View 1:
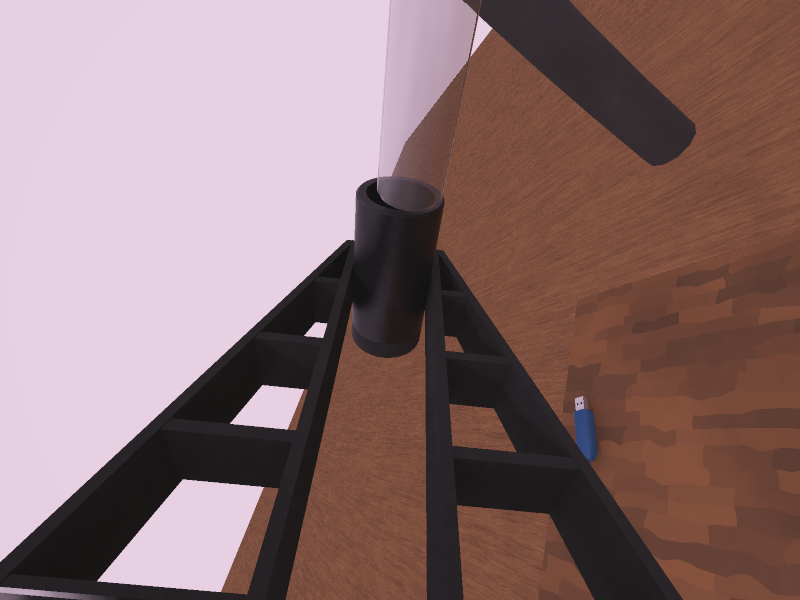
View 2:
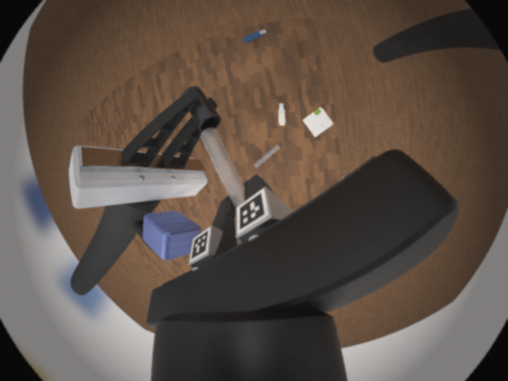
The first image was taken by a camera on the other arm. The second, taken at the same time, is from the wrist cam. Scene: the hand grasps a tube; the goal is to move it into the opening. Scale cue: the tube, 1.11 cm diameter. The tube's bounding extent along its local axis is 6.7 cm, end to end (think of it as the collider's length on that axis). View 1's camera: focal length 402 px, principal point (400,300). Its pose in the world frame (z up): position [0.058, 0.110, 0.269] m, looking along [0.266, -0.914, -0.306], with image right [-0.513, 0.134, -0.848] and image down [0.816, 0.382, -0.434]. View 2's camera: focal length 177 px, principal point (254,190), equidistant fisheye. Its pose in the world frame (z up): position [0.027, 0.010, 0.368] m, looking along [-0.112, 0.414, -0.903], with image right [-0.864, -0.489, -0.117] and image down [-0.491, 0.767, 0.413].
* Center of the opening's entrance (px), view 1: (400,193)
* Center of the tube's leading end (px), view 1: (409,194)
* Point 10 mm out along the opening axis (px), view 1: (406,137)
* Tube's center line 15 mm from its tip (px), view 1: (421,101)
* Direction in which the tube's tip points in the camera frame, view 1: [-0.10, 0.70, 0.70]
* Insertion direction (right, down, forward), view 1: [-0.10, 0.76, 0.64]
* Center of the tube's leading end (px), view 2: (207,132)
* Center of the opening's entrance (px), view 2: (210,124)
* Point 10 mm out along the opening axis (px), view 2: (217,134)
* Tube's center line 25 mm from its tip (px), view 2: (222,163)
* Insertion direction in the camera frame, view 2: [-0.53, -0.83, 0.18]
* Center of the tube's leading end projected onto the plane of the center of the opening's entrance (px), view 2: (206,130)
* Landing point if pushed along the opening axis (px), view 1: (407,208)
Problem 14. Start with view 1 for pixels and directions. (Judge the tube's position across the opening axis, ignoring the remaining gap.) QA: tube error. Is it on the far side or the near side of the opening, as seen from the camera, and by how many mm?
Near side, 5.2 mm
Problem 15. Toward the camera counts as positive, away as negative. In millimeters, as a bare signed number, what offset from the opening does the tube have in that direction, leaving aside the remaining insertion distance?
5.2
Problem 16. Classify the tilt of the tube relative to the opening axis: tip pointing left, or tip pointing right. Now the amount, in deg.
1° left
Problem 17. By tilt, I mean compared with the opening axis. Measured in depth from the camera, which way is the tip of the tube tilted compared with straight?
Away from the camera
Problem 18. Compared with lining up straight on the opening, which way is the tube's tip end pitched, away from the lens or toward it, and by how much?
Away from the lens, 5°
